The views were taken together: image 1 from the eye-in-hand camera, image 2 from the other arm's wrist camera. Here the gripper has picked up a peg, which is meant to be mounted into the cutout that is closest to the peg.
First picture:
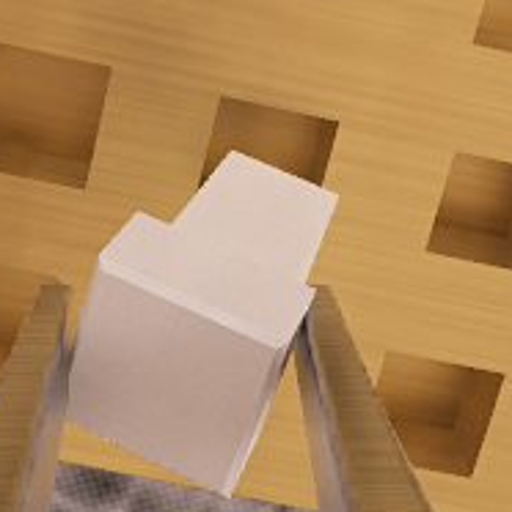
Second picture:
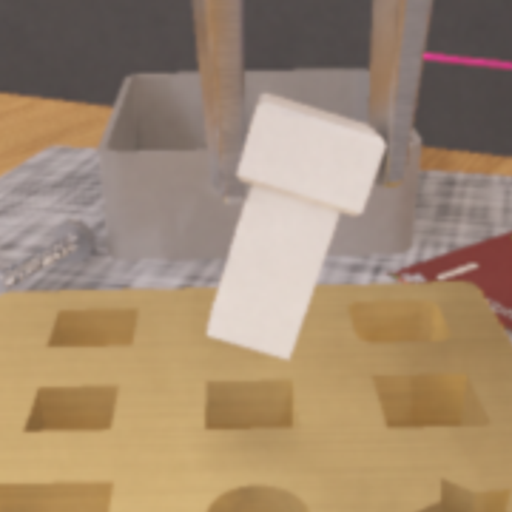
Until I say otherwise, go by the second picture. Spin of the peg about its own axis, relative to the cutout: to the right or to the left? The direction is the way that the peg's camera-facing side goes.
left

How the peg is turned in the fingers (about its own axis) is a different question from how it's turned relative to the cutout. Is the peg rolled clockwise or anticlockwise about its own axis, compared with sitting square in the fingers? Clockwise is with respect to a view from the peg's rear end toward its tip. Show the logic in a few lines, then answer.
Across its tip, its midline runs from [210, 321] to [288, 345]
Square in the fingers, that would run from [210, 325] to [286, 340]
So it's rolled about 17° clockwise
=> clockwise

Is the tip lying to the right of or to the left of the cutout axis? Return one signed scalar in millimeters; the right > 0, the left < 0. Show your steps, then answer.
Tip at [249, 333], cutout at [251, 403]
Gap along the axis ≈ 15.0 mm
Pushed straight in, it lands at [249, 395]
Its miss has a component of 1.1 px to the left
Scale that way ≈ 4.68 px/mm
Offset = 1.1 / 4.68 = 0.2 mm
=> -0.2

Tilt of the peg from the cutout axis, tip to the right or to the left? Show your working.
Tip at [249, 333]
30 mm back along its center line: [294, 194]
If it were straight, that would be at [247, 193]
The difference has a component of 47.1 px to the right
At about 5.19 px/mm, that's 47.1 / 5.19 = 9.1 mm
Its rear end leans asin(9.1 / 30) = 18° that way, so its tip points to the left
=> left

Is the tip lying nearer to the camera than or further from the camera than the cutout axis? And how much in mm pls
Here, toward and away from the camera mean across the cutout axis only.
further, 3.3 mm

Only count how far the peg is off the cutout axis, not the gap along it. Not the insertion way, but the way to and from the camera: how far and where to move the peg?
3.3 mm closer to the camera

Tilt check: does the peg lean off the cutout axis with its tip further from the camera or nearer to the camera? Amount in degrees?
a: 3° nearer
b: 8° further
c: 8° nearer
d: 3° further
c

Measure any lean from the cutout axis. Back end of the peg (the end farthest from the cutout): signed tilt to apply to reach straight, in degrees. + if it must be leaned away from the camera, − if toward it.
-8°
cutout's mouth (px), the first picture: [265, 164]
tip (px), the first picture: [267, 220]
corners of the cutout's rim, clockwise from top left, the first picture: [220, 95], [339, 121], [309, 231], [193, 207]
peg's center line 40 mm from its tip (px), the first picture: [178, 357]
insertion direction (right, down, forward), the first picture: [0.00, -0.27, 0.96]
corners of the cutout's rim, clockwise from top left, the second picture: [206, 381], [293, 379], [300, 427], [204, 429]
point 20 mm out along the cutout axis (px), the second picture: [250, 319]
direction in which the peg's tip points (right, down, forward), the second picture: [-0.29, 0.89, 0.36]
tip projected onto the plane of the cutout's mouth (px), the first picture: [261, 184]

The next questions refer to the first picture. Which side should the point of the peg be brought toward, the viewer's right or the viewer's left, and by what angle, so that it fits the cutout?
The viewer's left, 19°

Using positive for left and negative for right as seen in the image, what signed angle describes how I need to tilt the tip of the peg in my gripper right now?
19°
